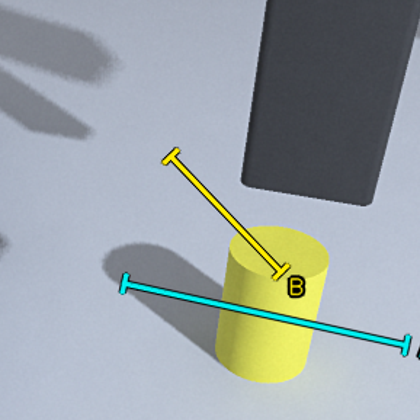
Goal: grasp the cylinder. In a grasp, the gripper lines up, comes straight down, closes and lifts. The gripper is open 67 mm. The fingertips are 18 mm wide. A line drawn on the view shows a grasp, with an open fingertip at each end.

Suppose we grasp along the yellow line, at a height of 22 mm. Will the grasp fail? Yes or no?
Yes
